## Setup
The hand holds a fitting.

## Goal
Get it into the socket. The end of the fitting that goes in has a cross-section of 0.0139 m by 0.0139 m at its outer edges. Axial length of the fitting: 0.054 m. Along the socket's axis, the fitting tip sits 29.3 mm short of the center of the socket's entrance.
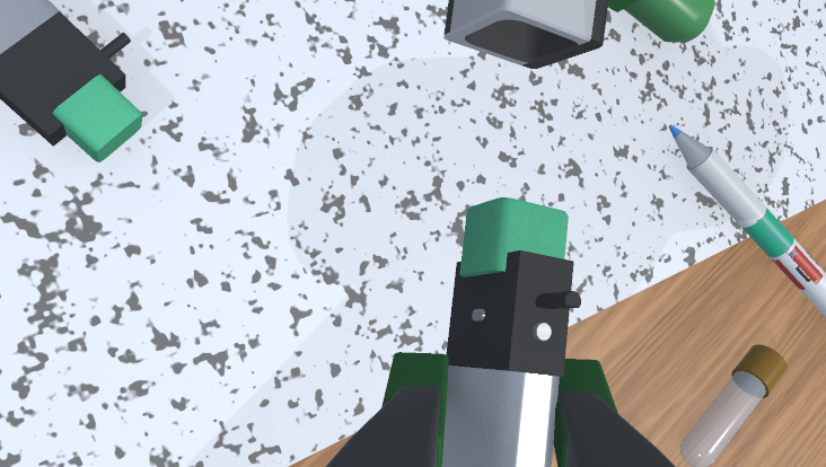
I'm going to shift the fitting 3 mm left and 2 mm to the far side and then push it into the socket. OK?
Not yet. Swing the fitting's back end 6° to the far side, pivoting on its tip. Turn it 3° clockwise, as seen from its back end. Then make that move, and guide it straight in.
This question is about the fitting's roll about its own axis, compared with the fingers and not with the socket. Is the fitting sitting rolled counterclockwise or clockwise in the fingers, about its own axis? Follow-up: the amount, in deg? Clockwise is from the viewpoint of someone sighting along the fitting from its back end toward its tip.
27° clockwise
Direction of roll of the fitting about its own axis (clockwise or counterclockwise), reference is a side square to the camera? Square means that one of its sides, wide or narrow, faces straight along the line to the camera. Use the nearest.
Clockwise
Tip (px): x=517, y=210
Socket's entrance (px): x=521, y=42
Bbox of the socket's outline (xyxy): [462, 18, 582, 63]
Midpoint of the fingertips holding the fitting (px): x=496, y=373
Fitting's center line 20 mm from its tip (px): x=505, y=326
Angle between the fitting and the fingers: 62°
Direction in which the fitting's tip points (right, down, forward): [0.11, -0.98, 0.14]
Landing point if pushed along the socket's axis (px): x=539, y=42
